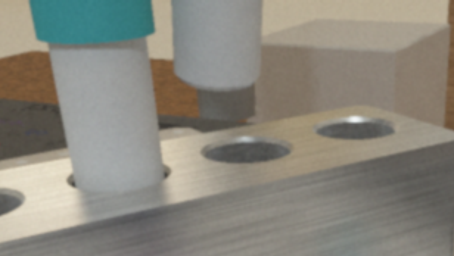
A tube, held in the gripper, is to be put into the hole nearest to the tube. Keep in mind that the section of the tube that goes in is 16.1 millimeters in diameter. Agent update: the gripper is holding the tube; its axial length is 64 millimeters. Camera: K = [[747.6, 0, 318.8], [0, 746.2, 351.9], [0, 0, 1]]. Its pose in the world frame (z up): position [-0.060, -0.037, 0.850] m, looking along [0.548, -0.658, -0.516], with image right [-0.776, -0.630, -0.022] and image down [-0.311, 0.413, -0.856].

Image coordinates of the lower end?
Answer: (217, 76)
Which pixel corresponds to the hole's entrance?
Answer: (247, 149)
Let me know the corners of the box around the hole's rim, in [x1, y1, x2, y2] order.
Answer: [204, 137, 290, 162]
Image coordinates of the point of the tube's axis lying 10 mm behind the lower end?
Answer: (217, 20)
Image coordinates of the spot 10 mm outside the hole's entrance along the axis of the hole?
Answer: (243, 97)
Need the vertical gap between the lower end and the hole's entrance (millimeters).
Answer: 14.3 mm
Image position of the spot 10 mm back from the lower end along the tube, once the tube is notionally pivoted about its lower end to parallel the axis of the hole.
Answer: (212, 18)
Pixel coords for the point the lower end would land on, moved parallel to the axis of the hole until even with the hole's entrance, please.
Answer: (223, 151)
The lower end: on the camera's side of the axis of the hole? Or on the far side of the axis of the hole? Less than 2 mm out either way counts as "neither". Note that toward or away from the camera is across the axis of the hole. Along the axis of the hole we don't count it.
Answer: neither
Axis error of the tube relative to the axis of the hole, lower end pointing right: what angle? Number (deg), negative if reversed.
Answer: -5
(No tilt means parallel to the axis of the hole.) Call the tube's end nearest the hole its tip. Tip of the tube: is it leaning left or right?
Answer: Left.
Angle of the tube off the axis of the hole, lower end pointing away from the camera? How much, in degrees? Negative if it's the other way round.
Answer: +10
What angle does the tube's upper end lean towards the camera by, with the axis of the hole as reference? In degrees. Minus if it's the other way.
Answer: +10
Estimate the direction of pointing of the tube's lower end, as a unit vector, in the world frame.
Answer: [0.19, -0.06, -0.98]
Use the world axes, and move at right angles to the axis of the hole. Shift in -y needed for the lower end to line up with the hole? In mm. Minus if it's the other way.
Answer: +3.8
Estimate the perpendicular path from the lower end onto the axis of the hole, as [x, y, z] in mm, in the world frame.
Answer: [-2.9, -3.8, 0.0]
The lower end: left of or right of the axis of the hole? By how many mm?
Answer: Left, 4.7 mm
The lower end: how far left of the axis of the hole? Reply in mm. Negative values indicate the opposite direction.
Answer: +4.7
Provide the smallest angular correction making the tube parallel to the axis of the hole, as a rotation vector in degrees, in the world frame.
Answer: [3, 11, 0]
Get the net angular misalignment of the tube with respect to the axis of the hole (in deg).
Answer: 11°
